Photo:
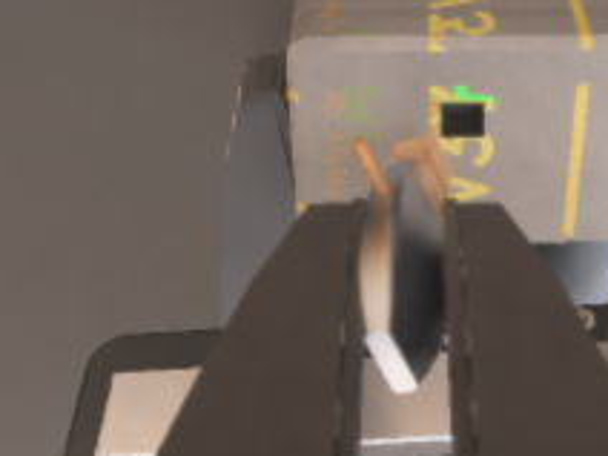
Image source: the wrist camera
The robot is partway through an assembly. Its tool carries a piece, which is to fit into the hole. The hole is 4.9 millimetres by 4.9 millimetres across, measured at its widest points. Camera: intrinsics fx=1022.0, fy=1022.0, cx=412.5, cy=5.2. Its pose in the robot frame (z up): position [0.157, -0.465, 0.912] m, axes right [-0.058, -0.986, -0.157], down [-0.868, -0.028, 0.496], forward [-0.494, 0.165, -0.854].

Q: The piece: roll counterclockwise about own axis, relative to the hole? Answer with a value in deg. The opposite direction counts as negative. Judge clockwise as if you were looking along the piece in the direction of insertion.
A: +22
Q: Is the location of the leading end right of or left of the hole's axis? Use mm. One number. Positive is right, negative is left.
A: -4
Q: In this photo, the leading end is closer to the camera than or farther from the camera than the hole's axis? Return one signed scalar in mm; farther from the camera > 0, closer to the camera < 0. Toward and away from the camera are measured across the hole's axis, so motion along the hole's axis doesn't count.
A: +1
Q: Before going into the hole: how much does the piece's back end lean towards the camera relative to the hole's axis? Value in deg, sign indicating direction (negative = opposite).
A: +1
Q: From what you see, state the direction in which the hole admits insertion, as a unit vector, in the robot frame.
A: [0.00, 0.17, -0.99]
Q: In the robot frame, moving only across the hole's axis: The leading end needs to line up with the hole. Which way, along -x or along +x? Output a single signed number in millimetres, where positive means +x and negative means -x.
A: +1
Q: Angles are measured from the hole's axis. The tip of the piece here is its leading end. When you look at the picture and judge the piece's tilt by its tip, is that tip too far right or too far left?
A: The tip is too far right.
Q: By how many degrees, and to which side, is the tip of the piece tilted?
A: 6° to the right
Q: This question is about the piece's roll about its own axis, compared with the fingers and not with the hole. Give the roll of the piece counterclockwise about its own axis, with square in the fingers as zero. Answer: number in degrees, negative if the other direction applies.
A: +22
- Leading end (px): (423, 154)
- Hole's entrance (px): (462, 119)
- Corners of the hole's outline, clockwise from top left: (440, 101), (485, 101), (484, 137), (440, 137)
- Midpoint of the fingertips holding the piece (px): (404, 227)
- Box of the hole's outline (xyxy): [440, 101, 485, 137]
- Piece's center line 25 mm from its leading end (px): (396, 330)
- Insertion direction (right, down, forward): [-0.01, -0.49, 0.87]
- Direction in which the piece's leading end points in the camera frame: [0.10, -0.48, 0.87]
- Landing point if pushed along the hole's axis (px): (422, 126)
